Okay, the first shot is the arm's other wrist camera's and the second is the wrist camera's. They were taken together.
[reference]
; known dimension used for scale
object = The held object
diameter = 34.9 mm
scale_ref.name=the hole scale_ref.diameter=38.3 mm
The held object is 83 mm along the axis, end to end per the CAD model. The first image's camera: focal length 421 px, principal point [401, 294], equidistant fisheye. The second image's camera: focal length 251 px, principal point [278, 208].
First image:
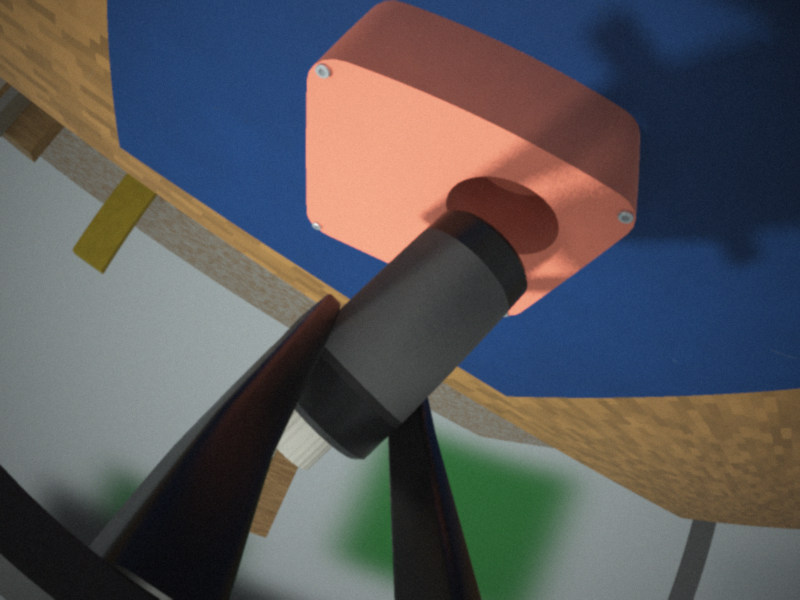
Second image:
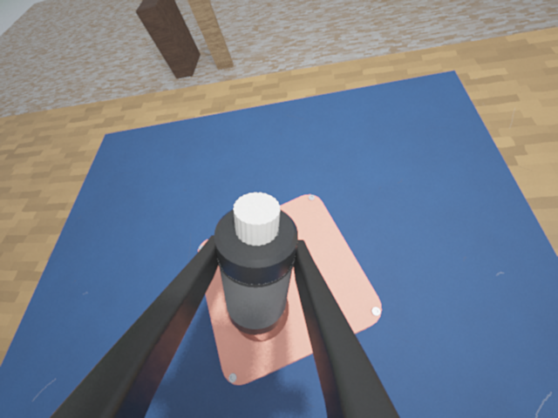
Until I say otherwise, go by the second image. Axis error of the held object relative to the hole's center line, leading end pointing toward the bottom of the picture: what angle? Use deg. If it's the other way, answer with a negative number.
22
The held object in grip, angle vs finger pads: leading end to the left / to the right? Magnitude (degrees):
0°
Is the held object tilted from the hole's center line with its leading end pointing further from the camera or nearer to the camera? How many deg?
Further, 7°
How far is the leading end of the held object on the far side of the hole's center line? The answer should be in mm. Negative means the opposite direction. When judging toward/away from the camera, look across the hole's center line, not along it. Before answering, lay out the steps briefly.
The second image: leading end at [256, 306], hole at [260, 308]
The first image: leading end at [486, 250], hole at [501, 219]
Let g be the gap along the axis, d the offset away from the second image's camera, and s the offset downward in the second image
s ≈ -0.5 mm
In the second image it looks 2.9 mm out along the axis: 0.3 g + 0.95 d = 2.9
In the first image it looks 10.7 mm out along the axis: 0.79 g + 0.51 d - 0.33 s = 10.7
Solving: g = 14.3 mm, d = -1.5 mm
=> -1.5
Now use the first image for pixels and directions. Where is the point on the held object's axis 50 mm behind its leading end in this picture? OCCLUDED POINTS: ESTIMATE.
[368, 368]
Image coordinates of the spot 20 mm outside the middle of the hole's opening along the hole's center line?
[483, 268]
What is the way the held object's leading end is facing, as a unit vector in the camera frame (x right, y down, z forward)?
[0.70, -0.68, 0.20]
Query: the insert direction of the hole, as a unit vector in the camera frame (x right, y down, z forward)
[0.38, -0.84, 0.39]
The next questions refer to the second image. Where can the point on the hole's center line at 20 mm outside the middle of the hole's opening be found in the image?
[251, 304]
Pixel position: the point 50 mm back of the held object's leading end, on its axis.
[256, 258]
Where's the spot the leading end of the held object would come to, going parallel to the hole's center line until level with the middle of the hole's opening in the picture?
[262, 308]
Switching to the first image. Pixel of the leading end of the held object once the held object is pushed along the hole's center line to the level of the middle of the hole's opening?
[498, 216]
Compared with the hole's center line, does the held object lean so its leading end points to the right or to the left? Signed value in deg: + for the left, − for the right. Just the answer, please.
-23
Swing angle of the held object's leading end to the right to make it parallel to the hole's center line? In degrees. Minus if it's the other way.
-23
